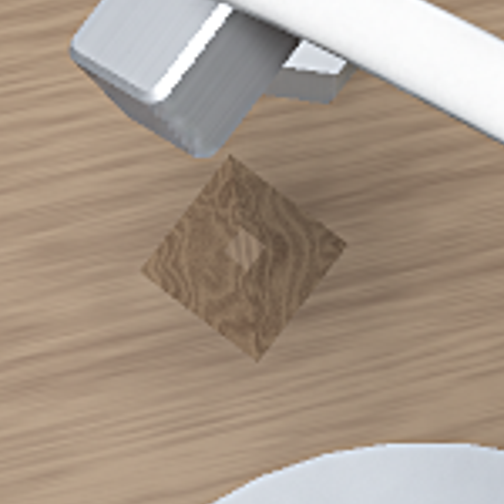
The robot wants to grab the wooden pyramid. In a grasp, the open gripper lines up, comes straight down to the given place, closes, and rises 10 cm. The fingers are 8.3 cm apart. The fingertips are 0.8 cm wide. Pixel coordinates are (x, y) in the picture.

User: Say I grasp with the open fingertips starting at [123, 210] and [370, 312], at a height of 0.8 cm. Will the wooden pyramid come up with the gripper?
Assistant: No.
